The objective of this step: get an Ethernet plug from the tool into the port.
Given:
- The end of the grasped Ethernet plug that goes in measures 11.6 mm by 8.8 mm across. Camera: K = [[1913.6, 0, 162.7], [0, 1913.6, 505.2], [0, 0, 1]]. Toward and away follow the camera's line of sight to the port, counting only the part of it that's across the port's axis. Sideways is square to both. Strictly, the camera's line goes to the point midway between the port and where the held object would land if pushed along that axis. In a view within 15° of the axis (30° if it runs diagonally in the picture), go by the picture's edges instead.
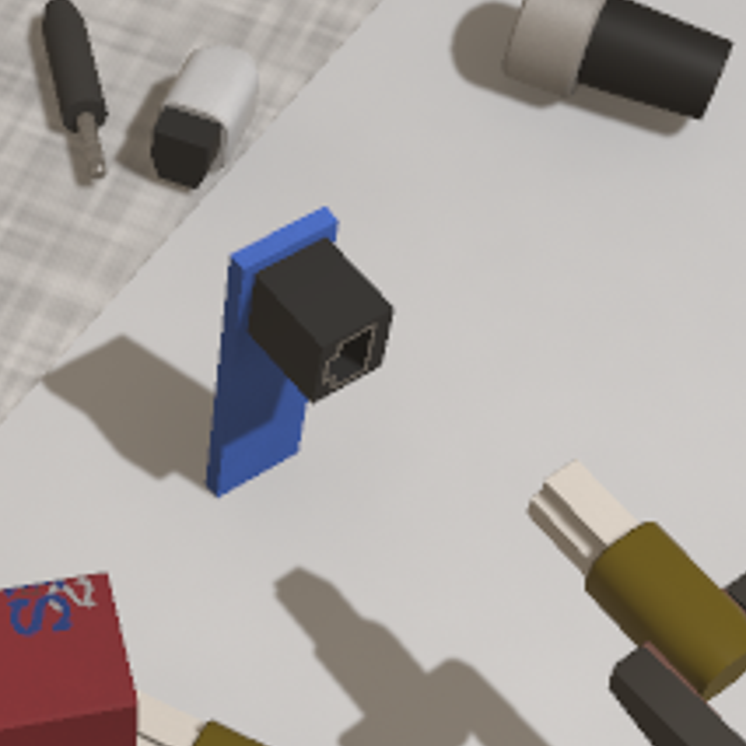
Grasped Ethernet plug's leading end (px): (554, 487)
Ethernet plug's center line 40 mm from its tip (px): (730, 672)
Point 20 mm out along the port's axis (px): (426, 436)
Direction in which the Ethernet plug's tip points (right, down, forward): [-0.57, -0.70, 0.43]
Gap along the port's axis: 44 mm
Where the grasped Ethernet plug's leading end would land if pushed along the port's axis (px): (383, 307)
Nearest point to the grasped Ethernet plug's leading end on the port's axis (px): (518, 536)
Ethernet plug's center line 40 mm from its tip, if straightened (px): (730, 672)
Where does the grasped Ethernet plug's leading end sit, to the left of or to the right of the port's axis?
Right
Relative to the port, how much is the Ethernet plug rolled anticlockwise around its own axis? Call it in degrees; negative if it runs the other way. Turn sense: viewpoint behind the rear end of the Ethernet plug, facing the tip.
5
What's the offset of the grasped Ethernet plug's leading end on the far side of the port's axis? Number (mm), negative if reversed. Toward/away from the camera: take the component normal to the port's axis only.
-6
